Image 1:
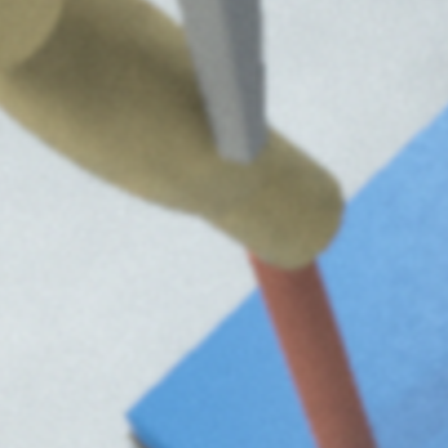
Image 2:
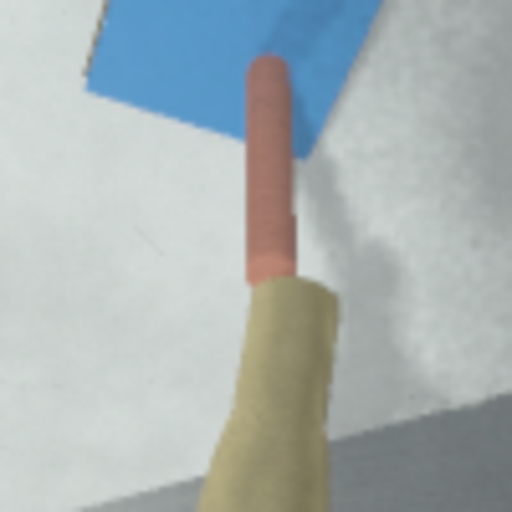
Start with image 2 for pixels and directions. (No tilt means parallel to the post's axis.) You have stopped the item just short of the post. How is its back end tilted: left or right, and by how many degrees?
Left, 9°
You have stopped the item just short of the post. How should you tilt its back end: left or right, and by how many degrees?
Right, 9°
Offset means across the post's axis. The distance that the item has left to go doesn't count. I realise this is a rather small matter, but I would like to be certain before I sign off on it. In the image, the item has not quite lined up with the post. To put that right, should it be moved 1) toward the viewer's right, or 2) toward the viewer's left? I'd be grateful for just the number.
2
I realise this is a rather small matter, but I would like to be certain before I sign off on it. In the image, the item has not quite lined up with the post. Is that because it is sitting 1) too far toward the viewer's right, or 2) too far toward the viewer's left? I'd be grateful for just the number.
1
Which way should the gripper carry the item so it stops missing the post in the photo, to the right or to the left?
It should carry it to the left.
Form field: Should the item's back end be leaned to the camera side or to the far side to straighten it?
The back end should be leaned 17° to the camera side.
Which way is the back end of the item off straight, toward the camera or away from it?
Away from the camera, by 17°.
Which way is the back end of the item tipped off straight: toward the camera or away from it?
The back end is tipped away from the camera.
